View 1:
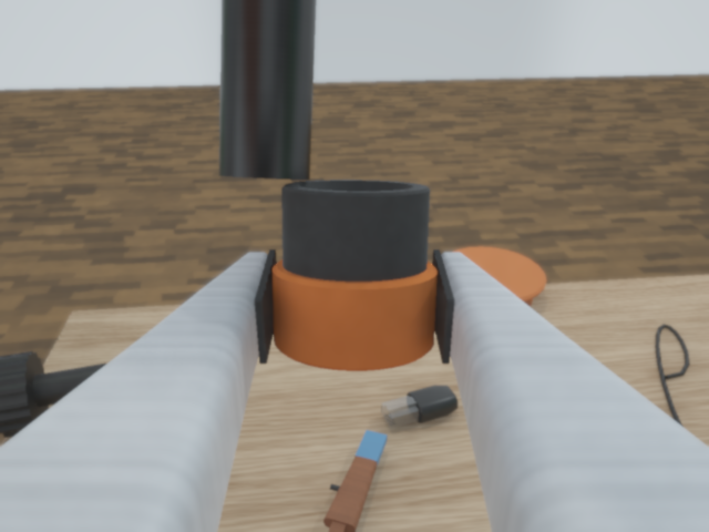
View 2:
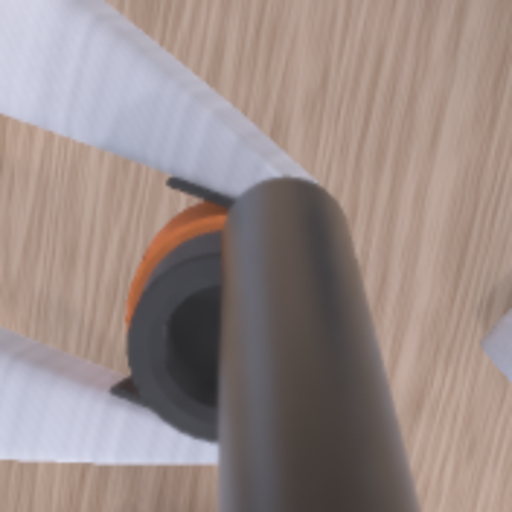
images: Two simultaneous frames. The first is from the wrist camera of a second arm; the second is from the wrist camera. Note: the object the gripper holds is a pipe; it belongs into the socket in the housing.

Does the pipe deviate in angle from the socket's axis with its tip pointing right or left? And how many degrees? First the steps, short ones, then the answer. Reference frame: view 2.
Tip at x=286, y=240
50 mm back along its center line: x=306, y=417
If it were straight, that would be at x=269, y=383
The difference has a component of 36.7 px right
At about 13.09 px/mm, that's 36.7 / 13.09 = 2.8 mm
Its tail end leans asin(2.8 / 50) = 3° that way, so its tip points left
=> 3° left

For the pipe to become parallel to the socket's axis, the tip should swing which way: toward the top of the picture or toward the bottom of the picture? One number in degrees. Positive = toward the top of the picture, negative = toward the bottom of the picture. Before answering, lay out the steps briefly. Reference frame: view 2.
Tip at x=286, y=240
50 mm back along its center line: x=306, y=417
If it were straight, that would be at x=269, y=383
The difference has a component of 34.8 px toward the bottom of the picture
At about 12.52 px/mm, that's 34.8 / 12.52 = 2.8 mm
Its tail end leans asin(2.8 / 50) = 3° that way, so its tip points toward the top of the picture
=> -3

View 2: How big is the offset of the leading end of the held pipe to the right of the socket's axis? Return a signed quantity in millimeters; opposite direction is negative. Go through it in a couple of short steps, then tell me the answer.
Tip at x=286, y=240, socket at x=225, y=351
Gap along the axis ≈ 0.7 mm
Pushed straight in, it lands at x=286, y=239
Its miss has a component of 62.7 px right
Scale that way ≈ 9.36 px/mm
Offset = 62.7 / 9.36 = 6.7 mm
=> 6.7

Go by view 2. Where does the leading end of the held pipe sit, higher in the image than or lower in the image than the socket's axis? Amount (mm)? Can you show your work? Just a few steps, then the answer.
Tip at x=286, y=240, socket at x=225, y=351
Gap along the axis ≈ 0.7 mm
Pushed straight in, it lands at x=286, y=239
Its miss has a component of 112.3 px toward the top of the picture
Scale that way ≈ 9.2 px/mm
Offset = 112.3 / 9.2 = 12.2 mm
=> 12.2 mm higher
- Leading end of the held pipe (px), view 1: x=264, y=178
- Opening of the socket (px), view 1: x=355, y=185
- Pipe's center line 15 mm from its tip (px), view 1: x=267, y=74
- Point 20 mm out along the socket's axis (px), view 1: x=357, y=40
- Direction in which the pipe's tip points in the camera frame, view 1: [-0.05, 0.99, 0.15]
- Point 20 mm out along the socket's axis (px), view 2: x=213, y=409
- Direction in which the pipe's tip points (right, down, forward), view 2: [-0.05, -0.45, 0.89]
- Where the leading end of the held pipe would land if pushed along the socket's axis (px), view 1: x=264, y=182

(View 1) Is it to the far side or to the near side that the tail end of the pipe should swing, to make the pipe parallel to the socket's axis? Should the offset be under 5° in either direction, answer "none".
none

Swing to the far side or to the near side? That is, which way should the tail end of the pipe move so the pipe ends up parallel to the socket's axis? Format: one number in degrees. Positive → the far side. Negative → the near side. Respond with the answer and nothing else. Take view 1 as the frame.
-4
